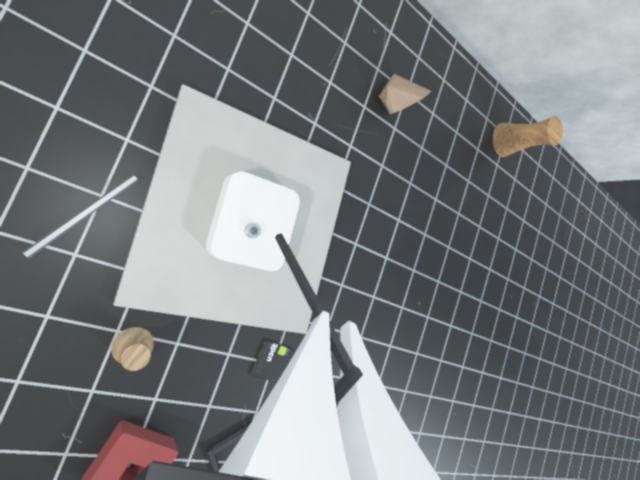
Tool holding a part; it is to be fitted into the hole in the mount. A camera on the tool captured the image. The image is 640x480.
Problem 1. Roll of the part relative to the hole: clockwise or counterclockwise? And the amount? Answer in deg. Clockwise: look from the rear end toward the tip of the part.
Hard to tell from this view: somewhere between 22° clockwise and 6° counterclockwise. A closer look or another angle would help.

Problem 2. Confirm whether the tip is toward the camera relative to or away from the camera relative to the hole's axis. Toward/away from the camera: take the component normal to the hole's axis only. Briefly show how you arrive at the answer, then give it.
Tip at [279, 236], hole at [254, 230]
Gap along the axis ≈ 34.2 mm
Pushed straight in, it lands at [252, 233]
Its miss has a component of 1.6 px toward the camera
Scale that way ≈ 1.84 px/mm
Offset = 1.6 / 1.84 = 0.9 mm
=> toward

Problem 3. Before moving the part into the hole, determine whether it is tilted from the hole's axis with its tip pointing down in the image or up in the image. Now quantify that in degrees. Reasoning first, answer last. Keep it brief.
Tip at [279, 236]
50 mm back along its center line: [320, 314]
If it were straight, that would be at [341, 245]
The difference has a component of 73.3 px down in the image
At about 3.02 px/mm, that's 73.3 / 3.02 = 24.3 mm
Its rear end leans asin(24.3 / 50) = 29° that way, so its tip points up in the image
=> up, 29°

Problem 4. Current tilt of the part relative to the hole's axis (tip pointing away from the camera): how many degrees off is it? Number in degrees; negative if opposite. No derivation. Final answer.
+1
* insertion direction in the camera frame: [-0.52, -0.05, 0.85]
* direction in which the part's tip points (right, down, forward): [-0.38, -0.52, 0.76]
